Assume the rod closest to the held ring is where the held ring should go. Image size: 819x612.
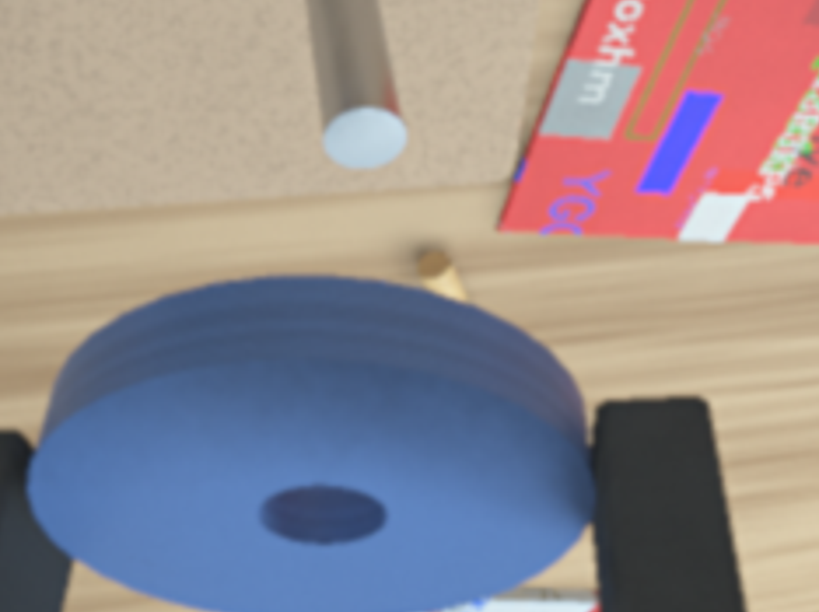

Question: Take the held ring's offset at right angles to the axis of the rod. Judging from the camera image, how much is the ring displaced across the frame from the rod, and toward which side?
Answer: 7 mm toward the left
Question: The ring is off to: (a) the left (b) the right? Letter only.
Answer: a
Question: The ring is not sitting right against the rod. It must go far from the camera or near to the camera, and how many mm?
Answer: Far from the camera, by 5 mm.
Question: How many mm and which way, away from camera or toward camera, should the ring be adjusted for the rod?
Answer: 5 mm away from the camera.
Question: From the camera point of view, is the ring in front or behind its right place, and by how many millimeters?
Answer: In front, 5 mm
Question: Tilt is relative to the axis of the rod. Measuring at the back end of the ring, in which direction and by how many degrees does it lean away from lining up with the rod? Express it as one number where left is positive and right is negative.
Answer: +9.0°
